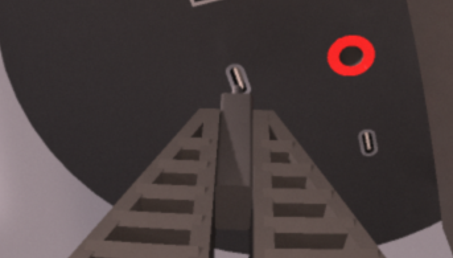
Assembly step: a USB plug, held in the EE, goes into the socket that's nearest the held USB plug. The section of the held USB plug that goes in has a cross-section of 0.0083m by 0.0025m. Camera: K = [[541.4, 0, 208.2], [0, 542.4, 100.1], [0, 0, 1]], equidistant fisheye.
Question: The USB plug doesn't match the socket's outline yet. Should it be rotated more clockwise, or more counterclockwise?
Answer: It should be rotated more counterclockwise.
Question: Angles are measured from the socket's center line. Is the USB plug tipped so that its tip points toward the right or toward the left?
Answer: Its tip points toward the left.
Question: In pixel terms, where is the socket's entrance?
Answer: (238, 80)
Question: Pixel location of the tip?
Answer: (236, 97)
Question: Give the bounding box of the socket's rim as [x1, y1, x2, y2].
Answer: [229, 67, 246, 93]
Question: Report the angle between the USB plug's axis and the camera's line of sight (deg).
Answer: 38
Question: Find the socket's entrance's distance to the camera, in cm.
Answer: 14.6 cm
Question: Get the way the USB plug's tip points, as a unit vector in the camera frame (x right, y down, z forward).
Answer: [0.06, -0.62, 0.78]
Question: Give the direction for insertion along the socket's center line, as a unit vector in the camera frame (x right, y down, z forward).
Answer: [0.09, -0.61, 0.79]
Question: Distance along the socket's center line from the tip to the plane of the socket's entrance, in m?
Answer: 0.009 m
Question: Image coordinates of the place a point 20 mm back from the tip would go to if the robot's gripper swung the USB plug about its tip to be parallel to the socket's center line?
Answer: (232, 150)
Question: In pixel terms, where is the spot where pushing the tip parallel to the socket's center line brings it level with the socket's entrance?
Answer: (238, 77)
